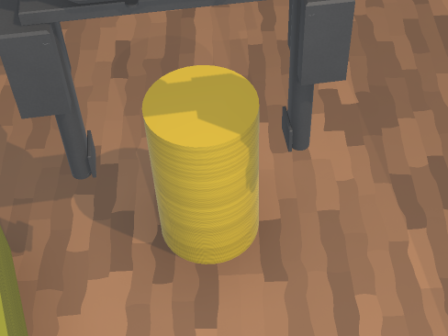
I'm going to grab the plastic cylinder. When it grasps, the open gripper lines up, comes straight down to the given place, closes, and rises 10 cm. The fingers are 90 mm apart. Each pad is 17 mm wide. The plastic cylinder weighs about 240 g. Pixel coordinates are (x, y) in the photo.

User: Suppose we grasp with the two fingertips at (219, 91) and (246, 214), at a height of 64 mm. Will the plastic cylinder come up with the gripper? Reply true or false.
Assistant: true
